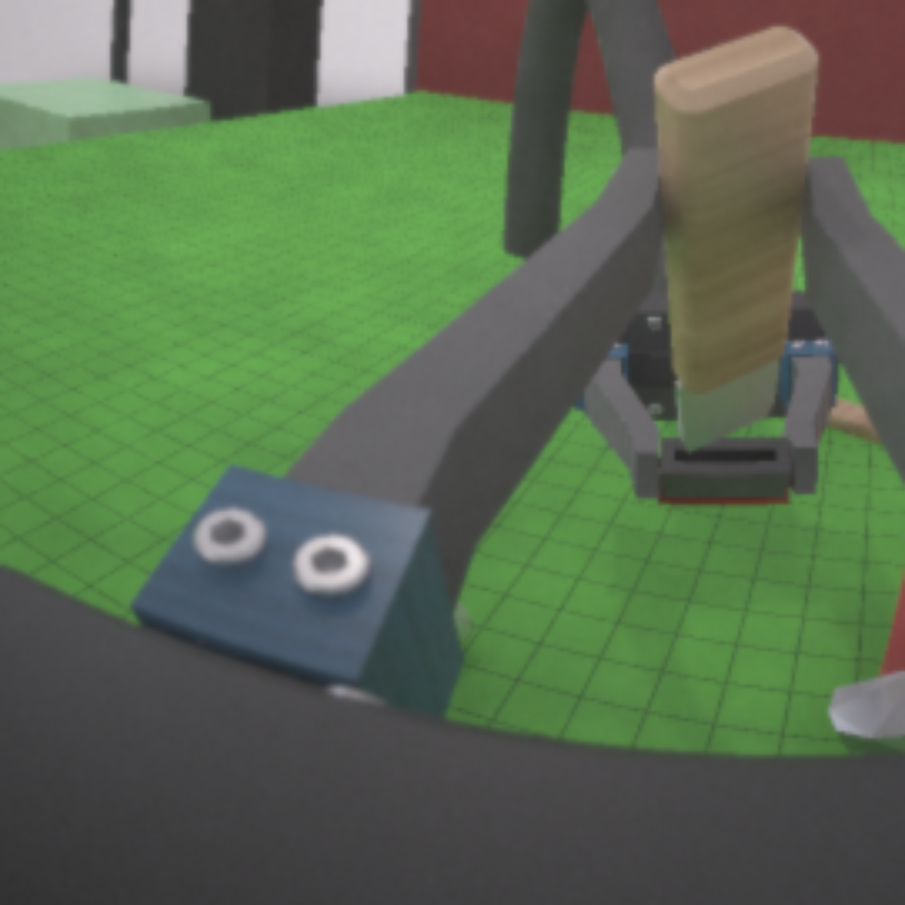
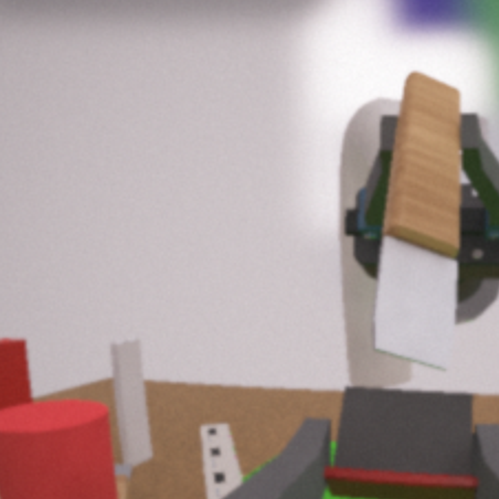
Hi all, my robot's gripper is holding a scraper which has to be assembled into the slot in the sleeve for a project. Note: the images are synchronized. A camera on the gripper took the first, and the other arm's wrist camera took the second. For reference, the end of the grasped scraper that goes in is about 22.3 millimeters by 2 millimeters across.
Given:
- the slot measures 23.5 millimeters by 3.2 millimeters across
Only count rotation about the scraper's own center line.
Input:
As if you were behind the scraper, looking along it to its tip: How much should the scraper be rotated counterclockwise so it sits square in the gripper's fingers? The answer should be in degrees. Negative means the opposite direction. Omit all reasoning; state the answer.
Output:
-31
